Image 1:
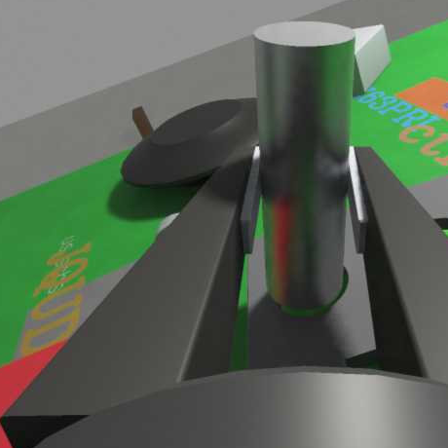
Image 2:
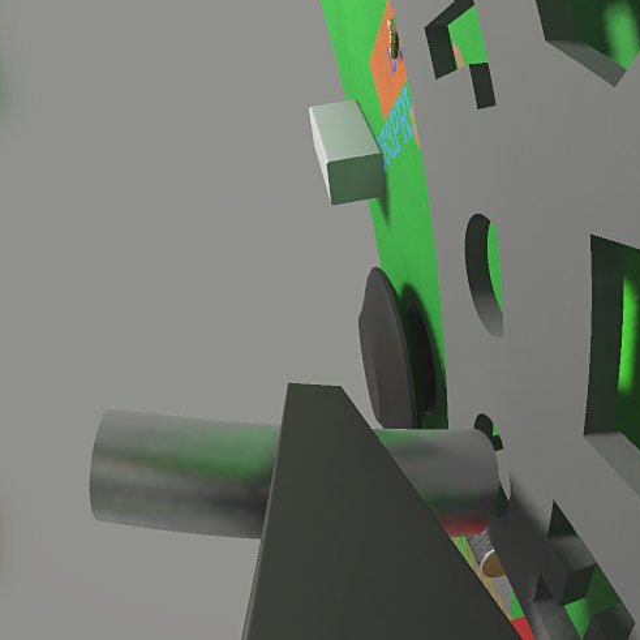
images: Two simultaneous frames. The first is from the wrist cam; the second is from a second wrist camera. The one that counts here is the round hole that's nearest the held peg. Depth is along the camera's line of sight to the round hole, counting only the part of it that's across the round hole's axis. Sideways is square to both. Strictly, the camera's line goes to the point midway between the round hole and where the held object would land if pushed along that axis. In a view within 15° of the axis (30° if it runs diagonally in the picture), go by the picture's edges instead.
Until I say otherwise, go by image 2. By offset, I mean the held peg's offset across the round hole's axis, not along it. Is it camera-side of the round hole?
Yes.
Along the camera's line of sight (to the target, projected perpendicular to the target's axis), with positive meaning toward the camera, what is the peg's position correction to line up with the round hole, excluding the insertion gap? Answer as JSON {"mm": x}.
{"mm": -1.2}
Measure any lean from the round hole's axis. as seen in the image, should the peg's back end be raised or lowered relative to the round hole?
it should be lowered.
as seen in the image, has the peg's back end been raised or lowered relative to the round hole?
it's been raised.
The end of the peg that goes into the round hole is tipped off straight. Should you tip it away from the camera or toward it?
toward
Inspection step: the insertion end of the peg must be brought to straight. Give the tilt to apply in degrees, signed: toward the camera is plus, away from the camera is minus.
13°
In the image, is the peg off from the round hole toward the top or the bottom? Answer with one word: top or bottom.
bottom
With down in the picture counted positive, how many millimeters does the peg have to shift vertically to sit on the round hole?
-2.8 mm
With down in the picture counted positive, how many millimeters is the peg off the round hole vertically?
2.8 mm
